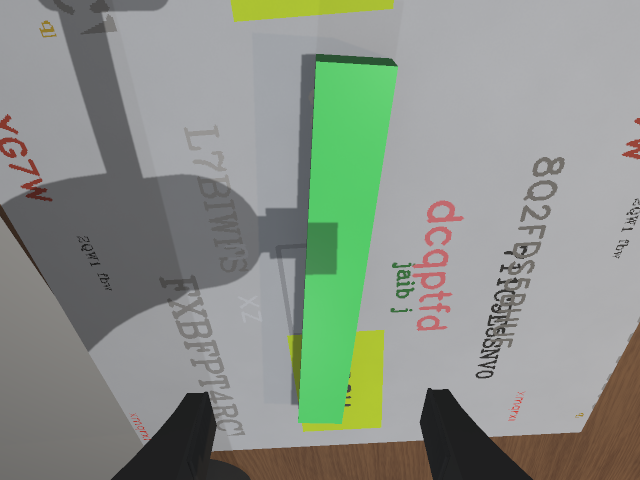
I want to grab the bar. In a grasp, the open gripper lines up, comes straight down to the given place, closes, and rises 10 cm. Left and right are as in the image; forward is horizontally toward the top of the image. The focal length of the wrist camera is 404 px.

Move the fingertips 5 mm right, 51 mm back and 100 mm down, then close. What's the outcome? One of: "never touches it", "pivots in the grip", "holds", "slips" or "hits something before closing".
holds

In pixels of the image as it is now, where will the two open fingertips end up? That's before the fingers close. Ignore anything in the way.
(270, 303) and (380, 301)

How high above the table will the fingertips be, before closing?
8 mm
